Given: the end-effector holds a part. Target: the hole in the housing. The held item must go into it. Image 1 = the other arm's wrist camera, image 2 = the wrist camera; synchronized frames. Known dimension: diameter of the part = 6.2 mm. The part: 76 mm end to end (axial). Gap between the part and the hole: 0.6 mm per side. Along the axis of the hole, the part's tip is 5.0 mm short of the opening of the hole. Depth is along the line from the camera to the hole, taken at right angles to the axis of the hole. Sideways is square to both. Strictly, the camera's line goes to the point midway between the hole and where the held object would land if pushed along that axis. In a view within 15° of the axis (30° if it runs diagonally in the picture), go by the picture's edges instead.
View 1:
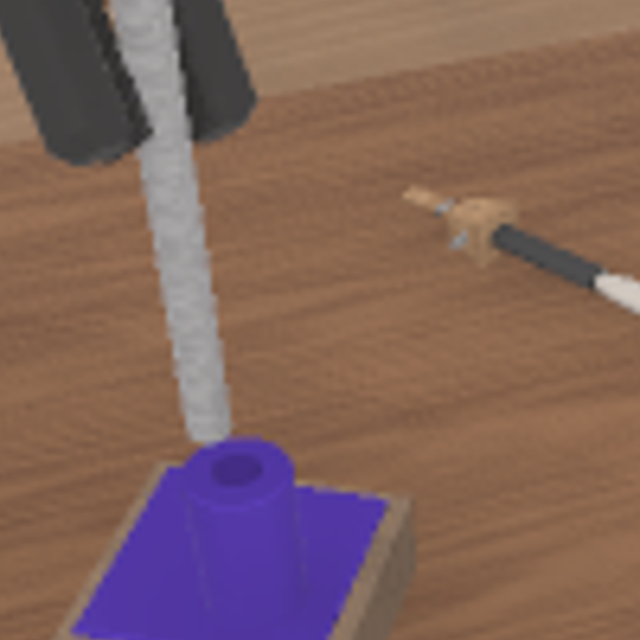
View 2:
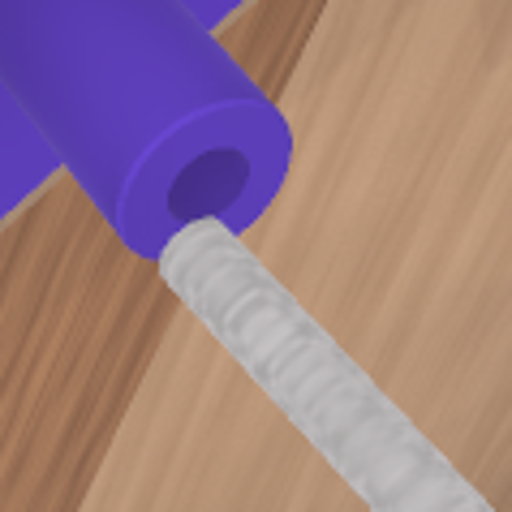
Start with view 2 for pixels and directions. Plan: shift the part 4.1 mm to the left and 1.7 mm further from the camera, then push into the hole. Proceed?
Not yet. That move goes the wrong way. Swing the part's tail end 3.6° to the left and 4.6° nearer to the camera, pivoting on its tip. Shift the part 4.1 mm to the right and 1.7 mm further from the camera. Then slide it straight in.
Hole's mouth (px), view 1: (236, 470)
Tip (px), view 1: (209, 428)
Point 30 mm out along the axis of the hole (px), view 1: (204, 275)
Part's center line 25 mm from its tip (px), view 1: (184, 274)
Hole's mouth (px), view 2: (208, 185)
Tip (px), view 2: (192, 250)
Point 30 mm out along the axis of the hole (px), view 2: (430, 455)
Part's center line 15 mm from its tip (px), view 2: (314, 382)
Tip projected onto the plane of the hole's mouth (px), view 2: (159, 208)
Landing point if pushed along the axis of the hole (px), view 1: (214, 457)

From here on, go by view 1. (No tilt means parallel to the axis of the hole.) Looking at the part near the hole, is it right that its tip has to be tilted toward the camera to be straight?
Yes

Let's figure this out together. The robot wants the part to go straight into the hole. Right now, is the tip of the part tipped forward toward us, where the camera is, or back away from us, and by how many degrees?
Back away from us, 5.8 degrees.
